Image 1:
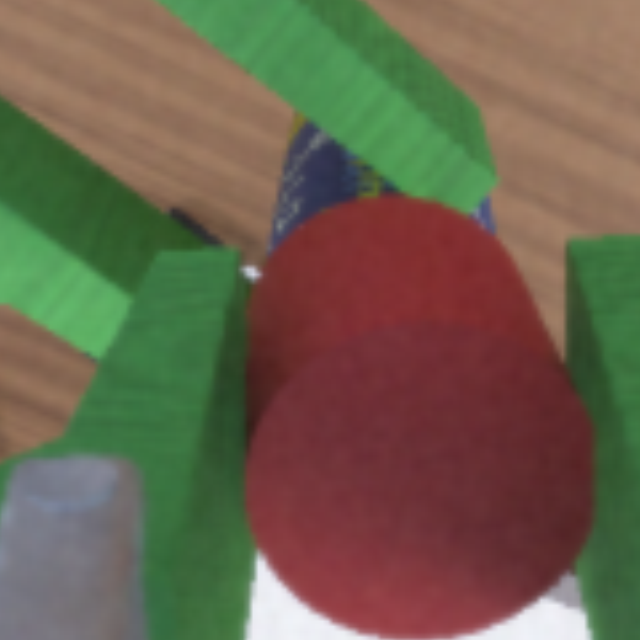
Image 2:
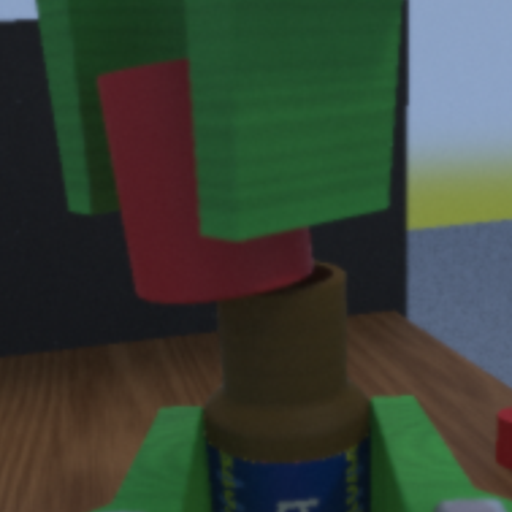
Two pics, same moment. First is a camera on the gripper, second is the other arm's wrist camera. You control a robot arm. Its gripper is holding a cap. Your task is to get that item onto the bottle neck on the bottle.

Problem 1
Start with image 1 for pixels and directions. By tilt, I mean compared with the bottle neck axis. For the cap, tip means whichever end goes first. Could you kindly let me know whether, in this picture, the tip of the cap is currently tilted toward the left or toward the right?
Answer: The tip is tilted toward the left.

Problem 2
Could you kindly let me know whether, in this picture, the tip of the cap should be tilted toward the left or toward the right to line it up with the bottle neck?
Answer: The tip should be tilted toward the right.

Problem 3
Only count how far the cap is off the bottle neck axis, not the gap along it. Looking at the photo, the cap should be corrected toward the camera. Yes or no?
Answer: No

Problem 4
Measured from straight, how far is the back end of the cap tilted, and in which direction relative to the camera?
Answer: 2°, toward the camera
